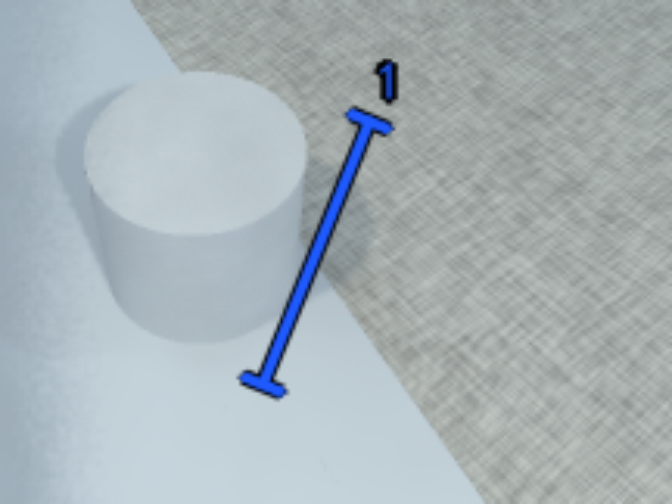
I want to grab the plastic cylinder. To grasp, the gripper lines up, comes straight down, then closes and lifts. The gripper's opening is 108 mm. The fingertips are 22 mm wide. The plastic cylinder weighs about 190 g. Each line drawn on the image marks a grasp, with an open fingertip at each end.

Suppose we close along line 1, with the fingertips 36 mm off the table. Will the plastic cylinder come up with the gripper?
No
